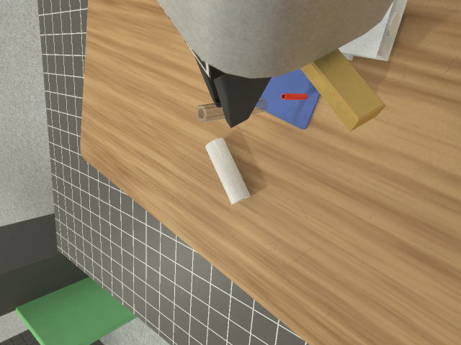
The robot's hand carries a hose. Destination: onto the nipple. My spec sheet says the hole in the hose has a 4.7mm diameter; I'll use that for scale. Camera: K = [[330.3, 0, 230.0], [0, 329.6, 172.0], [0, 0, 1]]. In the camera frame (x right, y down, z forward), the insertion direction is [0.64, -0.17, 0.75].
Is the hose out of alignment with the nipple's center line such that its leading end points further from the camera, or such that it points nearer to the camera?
nearer

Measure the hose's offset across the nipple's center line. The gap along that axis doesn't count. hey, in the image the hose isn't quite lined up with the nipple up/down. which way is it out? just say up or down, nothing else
down

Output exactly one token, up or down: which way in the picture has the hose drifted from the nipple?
down

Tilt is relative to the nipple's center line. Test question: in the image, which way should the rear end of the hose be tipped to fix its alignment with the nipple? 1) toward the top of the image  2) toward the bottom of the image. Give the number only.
1

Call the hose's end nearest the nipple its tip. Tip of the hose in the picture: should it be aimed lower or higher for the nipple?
lower

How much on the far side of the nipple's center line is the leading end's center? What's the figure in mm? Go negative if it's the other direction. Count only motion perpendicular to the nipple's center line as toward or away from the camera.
6.9

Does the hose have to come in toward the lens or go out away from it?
in

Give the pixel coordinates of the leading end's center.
[262, 104]

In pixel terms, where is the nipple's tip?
[283, 96]

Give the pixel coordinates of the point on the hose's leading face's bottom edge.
[262, 111]

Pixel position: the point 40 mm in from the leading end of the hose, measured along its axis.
[212, 112]

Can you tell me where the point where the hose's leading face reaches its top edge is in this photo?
[262, 97]

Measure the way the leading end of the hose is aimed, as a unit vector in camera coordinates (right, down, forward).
[0.70, -0.23, 0.67]

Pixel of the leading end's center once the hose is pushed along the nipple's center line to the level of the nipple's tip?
[273, 104]

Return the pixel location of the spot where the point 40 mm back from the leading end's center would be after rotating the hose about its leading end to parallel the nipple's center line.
[216, 105]
